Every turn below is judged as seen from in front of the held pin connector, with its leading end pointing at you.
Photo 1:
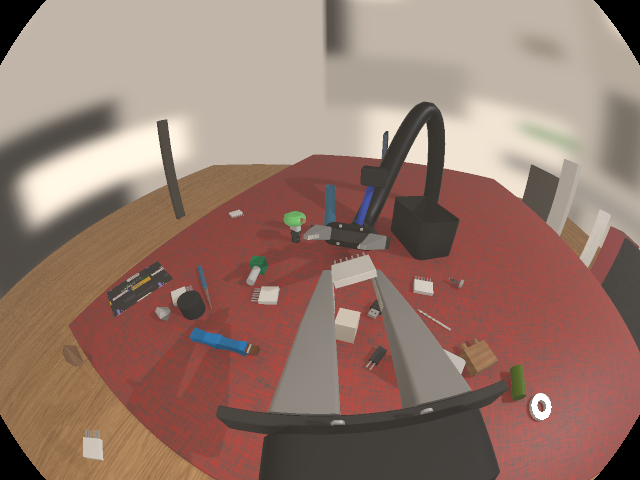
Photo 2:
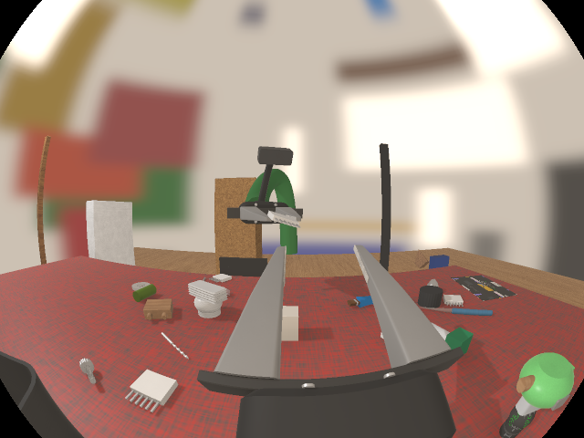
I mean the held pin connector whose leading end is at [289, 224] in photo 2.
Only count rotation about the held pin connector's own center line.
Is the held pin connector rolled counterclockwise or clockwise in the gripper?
Clockwise
